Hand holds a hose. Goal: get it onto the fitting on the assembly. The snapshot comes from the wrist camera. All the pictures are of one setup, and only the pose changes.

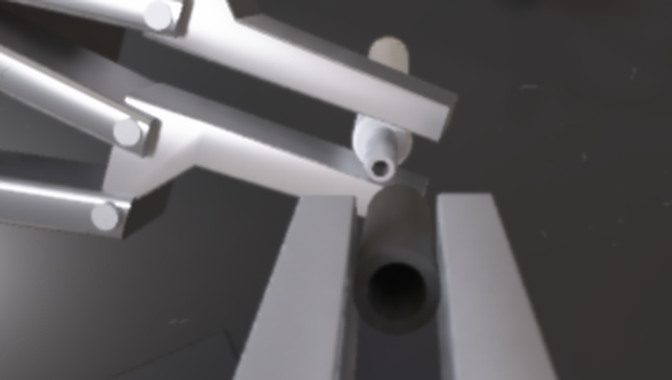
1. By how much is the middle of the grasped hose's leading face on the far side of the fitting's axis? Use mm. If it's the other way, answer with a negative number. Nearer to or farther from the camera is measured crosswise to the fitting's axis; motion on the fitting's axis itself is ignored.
1.6
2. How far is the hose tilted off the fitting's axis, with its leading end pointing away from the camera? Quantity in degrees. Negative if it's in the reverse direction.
8
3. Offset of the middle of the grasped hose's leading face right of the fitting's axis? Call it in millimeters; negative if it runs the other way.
2.7
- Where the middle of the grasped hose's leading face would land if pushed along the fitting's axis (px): [398, 179]

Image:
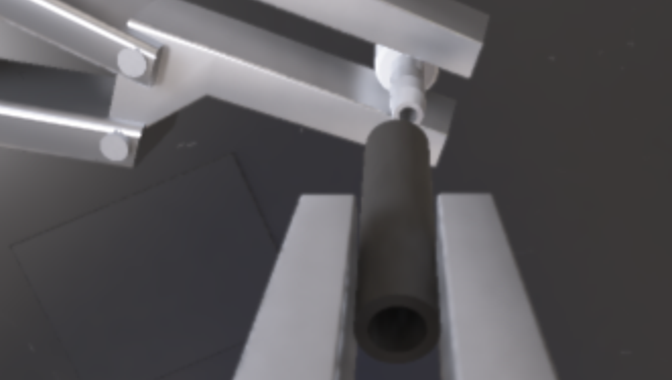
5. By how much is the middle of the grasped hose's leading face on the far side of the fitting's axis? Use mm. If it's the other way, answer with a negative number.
0.0
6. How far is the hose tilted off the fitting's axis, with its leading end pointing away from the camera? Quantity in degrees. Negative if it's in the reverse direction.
0
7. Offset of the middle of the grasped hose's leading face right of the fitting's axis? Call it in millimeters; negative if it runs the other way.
-1.5
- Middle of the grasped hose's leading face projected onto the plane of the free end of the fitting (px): [397, 115]

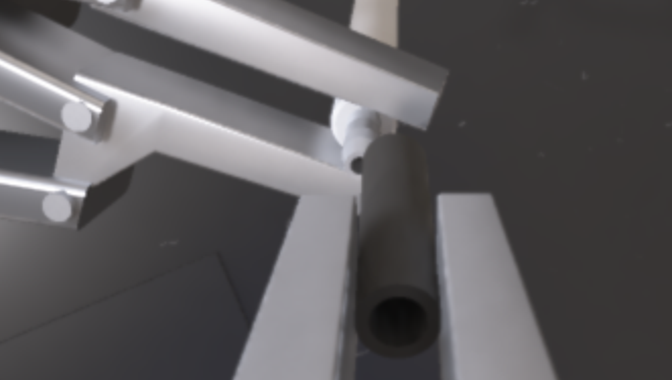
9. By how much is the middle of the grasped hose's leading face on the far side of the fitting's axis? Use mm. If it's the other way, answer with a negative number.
-1.5
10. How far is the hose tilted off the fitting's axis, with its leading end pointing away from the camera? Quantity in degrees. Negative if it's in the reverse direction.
-2
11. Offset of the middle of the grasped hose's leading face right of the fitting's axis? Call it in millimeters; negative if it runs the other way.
4.5
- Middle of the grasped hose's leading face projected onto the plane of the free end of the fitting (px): [394, 157]

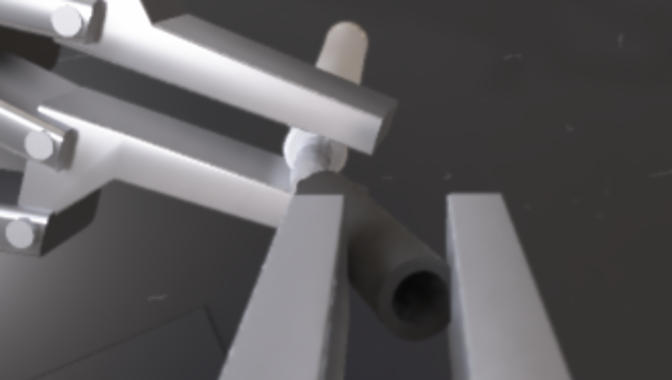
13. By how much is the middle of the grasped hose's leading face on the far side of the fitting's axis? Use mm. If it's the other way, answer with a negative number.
-1.7
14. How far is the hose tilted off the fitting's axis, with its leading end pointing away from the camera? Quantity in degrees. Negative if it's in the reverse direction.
10
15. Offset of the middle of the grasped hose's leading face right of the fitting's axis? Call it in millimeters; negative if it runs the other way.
2.8
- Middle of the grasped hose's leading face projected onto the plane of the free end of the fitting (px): [328, 180]

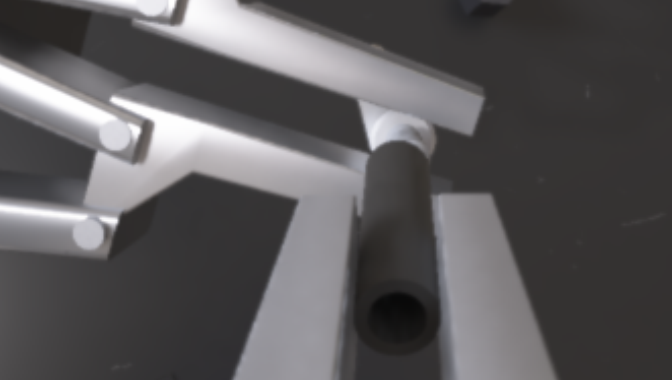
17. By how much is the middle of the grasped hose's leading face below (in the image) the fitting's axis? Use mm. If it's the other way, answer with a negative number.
0.1
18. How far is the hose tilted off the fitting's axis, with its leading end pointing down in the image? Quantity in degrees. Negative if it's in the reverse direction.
-9
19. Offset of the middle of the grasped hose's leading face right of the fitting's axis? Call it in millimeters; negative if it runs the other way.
-2.3
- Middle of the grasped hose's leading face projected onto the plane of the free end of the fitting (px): [397, 167]
